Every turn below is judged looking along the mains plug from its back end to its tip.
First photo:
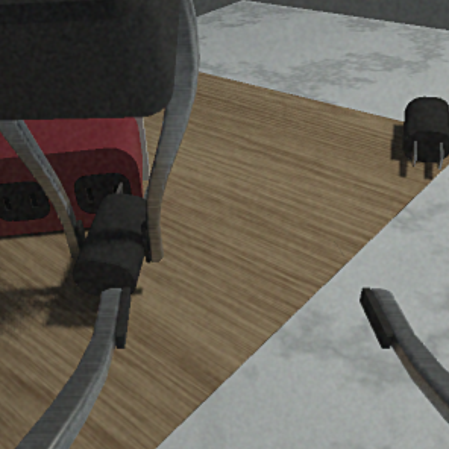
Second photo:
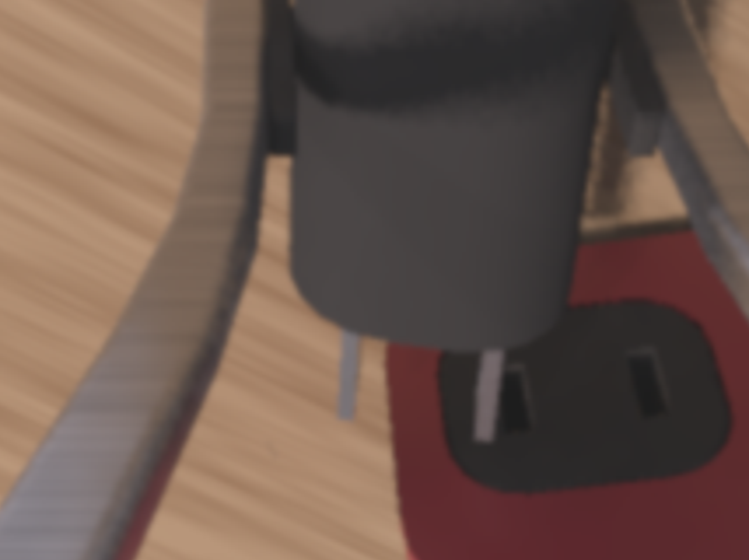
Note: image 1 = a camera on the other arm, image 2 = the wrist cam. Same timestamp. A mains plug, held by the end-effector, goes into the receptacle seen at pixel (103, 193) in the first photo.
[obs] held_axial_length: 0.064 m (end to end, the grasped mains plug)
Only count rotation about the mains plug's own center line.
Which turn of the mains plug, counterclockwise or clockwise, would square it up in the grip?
Counterclockwise
